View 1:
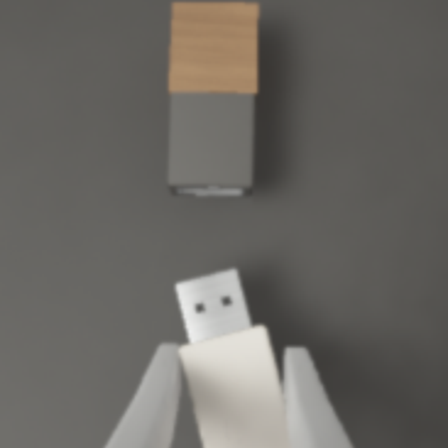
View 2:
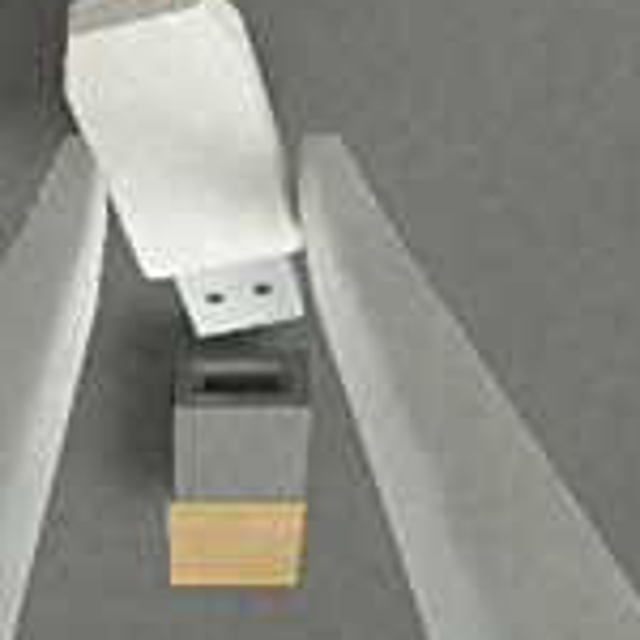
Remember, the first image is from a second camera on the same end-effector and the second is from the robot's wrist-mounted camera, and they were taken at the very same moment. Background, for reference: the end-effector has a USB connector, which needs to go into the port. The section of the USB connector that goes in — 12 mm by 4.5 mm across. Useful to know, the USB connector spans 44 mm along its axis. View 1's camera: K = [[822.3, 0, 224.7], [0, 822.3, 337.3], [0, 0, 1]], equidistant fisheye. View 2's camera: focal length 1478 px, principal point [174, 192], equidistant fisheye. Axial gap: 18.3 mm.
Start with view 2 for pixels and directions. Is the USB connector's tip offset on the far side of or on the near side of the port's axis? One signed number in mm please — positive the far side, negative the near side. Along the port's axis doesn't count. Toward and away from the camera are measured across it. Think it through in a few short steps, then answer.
View 2: tip at [250, 311], port at [241, 379]
View 1: tip at [206, 277], port at [210, 191]
Let g be the gap along the axis, d the offset away from view 2's camera, and s the offset to the right in view 2
s ≈ 0.6 mm
In view 2 it looks 7.6 mm out along the axis: 0.63 g + 0.77 d = 7.6
In view 1 it looks 16.7 mm out along the axis: 0.97 g + 0.22 d - 0.01 s = 16.7
Solving: g = 18.4 mm, d = -5.2 mm
=> -5.2
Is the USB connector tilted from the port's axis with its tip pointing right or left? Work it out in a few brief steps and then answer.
Tip at [250, 311]
30 mm back along its center line: [176, 115]
If it were straight, that would be at [261, 106]
The difference has a component of 84.4 px left
At about 10.23 px/mm, that's 84.4 / 10.23 = 8.3 mm
Its back end leans asin(8.3 / 30) = 16° that way, so its tip points right
=> right
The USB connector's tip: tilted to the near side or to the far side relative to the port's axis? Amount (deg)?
1° to the far side
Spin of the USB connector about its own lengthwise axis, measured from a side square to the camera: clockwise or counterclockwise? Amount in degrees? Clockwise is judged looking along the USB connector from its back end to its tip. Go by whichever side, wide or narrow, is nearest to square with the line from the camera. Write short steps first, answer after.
Across its tip, its midline runs from [198, 321] to [302, 301]
Square to the camera, that would run from [200, 330] to [300, 293]
So it's rolled about 13° clockwise
=> 13° clockwise
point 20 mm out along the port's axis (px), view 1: [207, 288]
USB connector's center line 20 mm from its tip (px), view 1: [232, 377]
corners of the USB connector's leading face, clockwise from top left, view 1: [175, 283], [236, 267], [235, 271], [176, 286]
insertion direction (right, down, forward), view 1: [0.02, -1.00, 0.05]
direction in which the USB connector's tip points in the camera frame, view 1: [-0.25, -0.97, 0.05]
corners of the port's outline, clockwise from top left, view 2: [191, 363], [291, 364], [293, 395], [190, 395]
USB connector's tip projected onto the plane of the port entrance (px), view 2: [244, 412]
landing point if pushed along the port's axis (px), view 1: [208, 185]
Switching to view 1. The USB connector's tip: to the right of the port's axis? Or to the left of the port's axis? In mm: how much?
0.4 mm left
